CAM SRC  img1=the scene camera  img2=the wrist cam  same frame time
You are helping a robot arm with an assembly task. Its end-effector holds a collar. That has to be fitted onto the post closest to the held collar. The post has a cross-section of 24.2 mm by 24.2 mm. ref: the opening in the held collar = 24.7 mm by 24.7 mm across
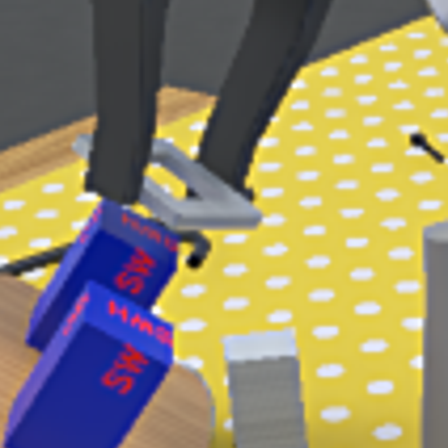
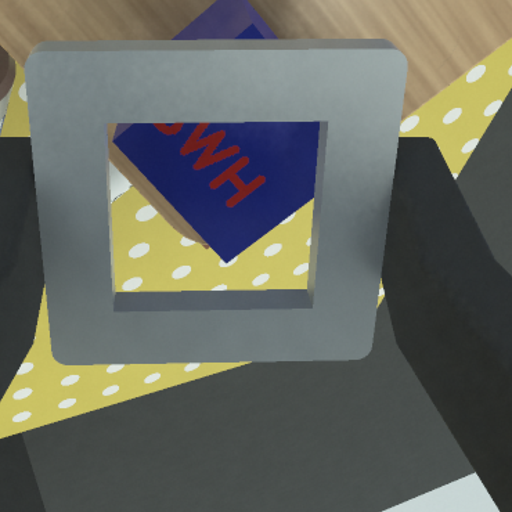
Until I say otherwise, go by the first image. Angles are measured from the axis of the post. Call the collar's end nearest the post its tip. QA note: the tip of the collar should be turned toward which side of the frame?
Left
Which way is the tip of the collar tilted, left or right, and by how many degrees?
Right, 4 degrees
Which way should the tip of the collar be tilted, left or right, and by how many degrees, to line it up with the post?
Left, 4 degrees
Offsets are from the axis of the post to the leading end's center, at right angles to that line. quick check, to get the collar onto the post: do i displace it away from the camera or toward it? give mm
toward the camera, 4.7 mm
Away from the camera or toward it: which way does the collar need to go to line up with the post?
toward
